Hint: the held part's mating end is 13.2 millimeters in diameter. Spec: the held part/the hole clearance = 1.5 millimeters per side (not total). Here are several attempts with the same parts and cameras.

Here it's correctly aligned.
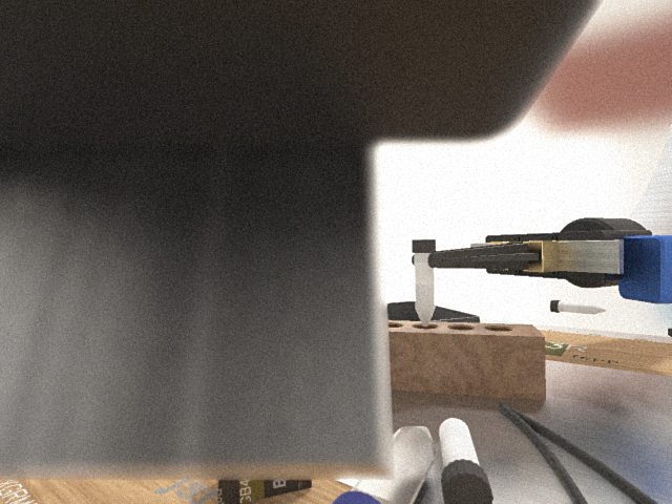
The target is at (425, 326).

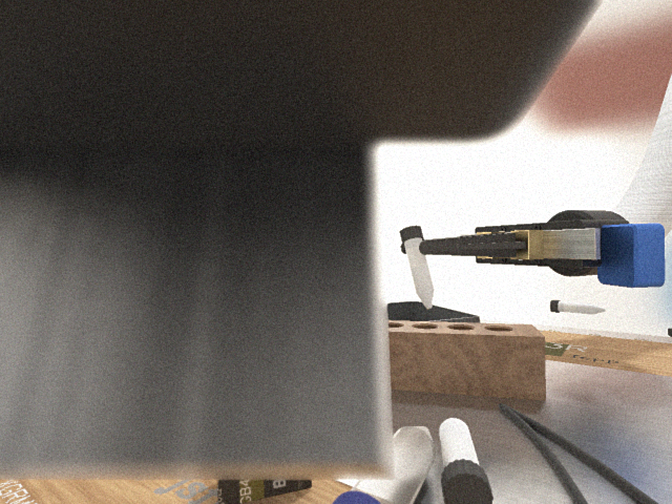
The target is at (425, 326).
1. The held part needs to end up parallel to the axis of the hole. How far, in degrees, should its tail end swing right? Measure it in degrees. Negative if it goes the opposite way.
12.3
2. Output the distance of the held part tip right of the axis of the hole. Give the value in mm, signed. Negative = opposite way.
2.8
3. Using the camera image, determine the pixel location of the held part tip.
(429, 308)
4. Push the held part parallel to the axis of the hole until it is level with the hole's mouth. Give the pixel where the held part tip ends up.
(429, 324)

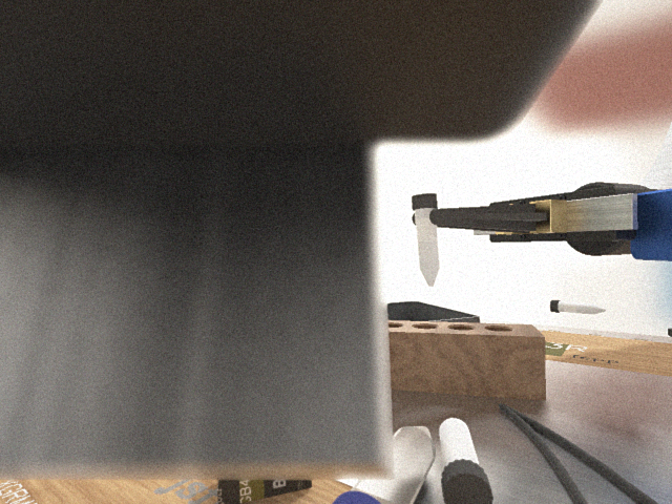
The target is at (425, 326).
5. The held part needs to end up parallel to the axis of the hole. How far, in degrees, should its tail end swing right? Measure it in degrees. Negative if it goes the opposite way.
3.4
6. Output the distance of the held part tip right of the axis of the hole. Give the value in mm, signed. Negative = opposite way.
4.2
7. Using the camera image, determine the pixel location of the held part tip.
(431, 287)
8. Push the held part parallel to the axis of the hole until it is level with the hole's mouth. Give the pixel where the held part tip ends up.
(431, 331)

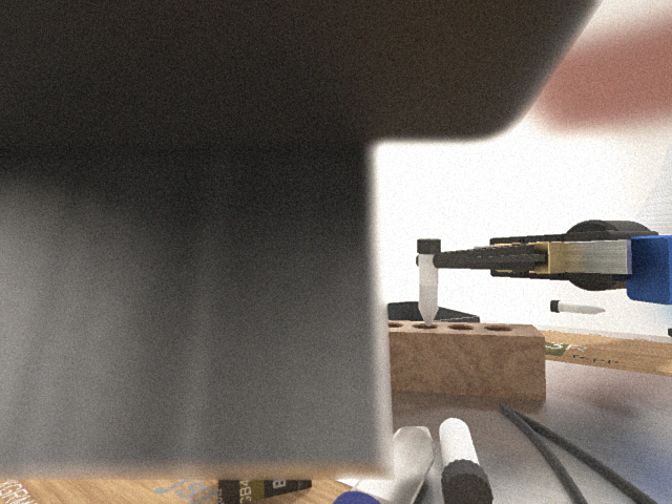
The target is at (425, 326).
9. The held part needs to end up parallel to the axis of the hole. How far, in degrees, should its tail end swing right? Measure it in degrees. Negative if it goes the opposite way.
-1.2
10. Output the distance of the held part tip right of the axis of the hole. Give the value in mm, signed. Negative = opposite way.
2.0
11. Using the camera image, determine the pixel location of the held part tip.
(428, 325)
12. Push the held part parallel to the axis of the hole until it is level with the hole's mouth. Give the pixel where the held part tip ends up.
(428, 325)

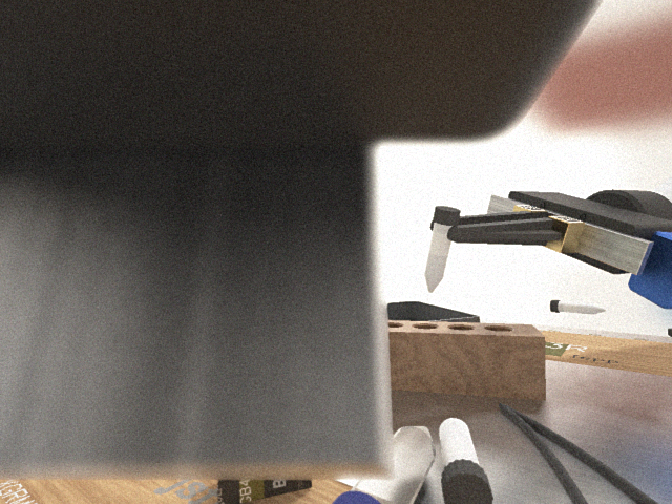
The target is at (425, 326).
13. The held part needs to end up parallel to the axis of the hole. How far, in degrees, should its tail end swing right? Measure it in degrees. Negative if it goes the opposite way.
-11.6
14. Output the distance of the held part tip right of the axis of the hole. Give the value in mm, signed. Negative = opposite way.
3.7
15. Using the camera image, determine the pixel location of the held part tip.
(430, 292)
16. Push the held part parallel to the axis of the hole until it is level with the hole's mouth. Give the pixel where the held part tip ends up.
(430, 325)

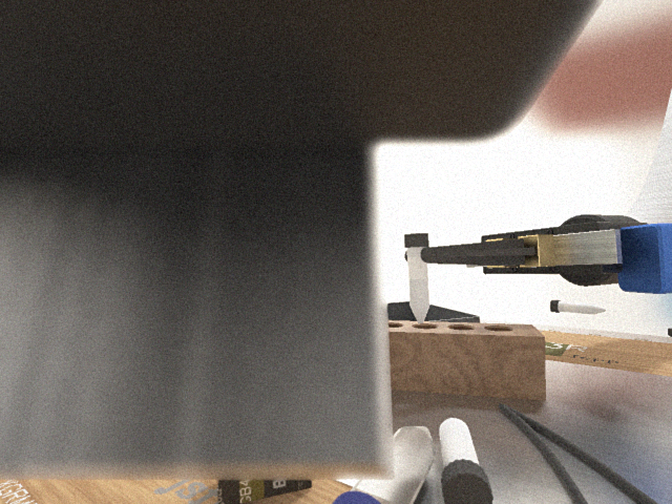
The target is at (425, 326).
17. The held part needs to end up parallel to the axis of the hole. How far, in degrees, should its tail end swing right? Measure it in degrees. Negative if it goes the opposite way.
1.8
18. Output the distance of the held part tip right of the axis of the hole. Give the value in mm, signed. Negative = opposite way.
-3.0
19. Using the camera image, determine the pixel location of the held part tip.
(420, 323)
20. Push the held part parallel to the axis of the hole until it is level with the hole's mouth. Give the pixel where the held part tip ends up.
(420, 329)

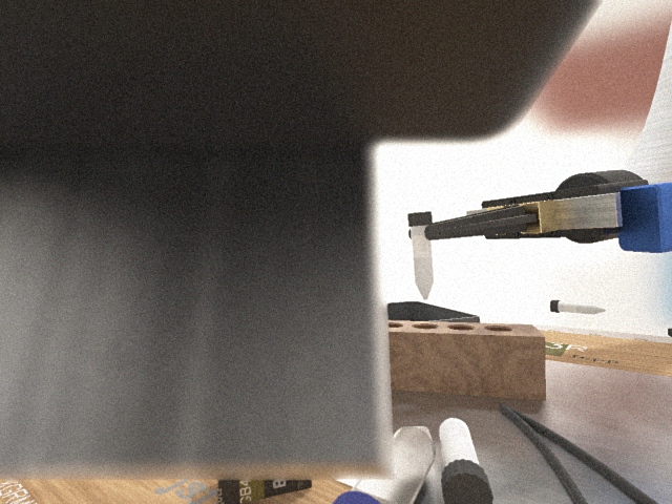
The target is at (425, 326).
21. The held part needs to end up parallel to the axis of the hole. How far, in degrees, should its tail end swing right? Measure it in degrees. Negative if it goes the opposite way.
2.8
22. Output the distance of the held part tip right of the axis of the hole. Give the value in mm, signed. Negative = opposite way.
0.5
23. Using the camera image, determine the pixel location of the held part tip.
(425, 299)
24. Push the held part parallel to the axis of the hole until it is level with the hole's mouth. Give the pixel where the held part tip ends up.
(426, 326)

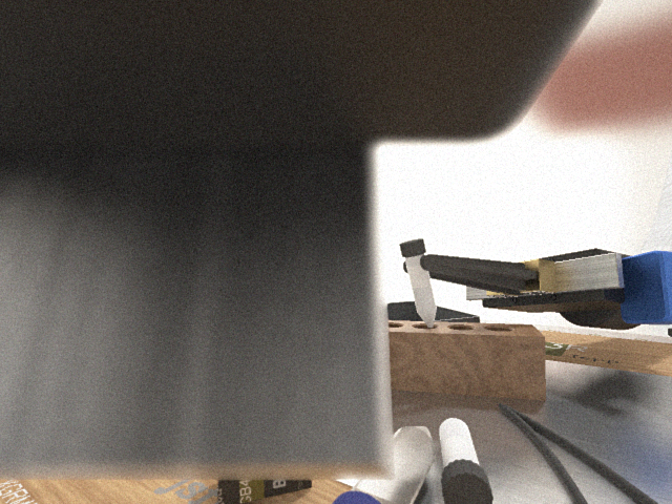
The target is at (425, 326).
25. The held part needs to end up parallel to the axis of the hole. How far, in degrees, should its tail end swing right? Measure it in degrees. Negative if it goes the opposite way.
11.2
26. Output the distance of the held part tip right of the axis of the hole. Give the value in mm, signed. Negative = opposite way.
3.5
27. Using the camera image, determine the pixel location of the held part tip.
(430, 326)
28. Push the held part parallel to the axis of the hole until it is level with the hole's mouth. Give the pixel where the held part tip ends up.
(430, 327)
